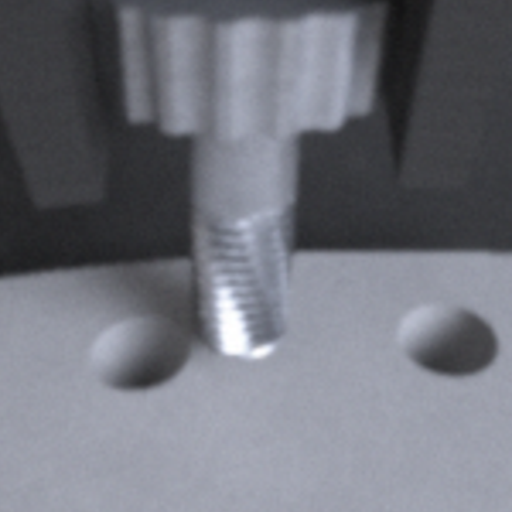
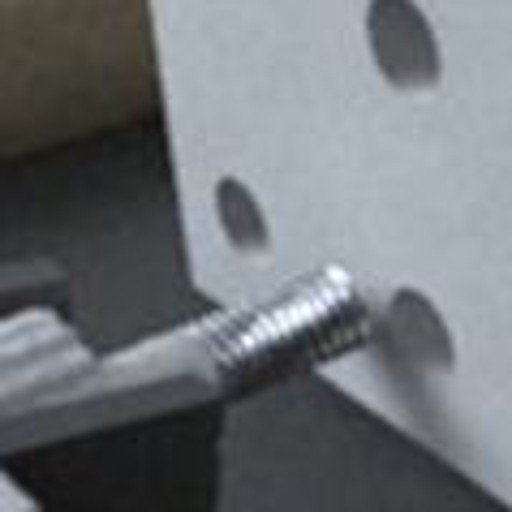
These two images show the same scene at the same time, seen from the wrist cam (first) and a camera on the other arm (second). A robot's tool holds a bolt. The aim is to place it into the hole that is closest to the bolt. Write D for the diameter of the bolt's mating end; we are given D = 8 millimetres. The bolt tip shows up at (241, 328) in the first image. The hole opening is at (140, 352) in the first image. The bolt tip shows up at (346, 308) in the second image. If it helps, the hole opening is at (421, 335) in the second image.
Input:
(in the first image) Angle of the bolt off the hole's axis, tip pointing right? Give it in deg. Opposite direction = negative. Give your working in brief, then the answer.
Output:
Tip at (241, 328)
30 mm back along its center line: (246, 7)
If it were straight, that would be at (225, 6)
The difference has a component of 20.1 px right
At about 16.34 px/mm, that's 20.1 / 16.34 = 1.2 mm
Its rear end leans asin(1.2 / 30) = 2° that way, so its tip points left
=> -2
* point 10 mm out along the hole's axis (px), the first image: (123, 267)
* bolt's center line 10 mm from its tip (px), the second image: (249, 349)
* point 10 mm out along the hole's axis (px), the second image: (327, 382)
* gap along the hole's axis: 1.4 mm
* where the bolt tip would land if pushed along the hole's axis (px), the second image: (359, 302)
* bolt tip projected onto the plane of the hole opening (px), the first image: (241, 339)

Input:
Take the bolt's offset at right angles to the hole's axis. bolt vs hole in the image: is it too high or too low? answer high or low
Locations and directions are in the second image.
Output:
high
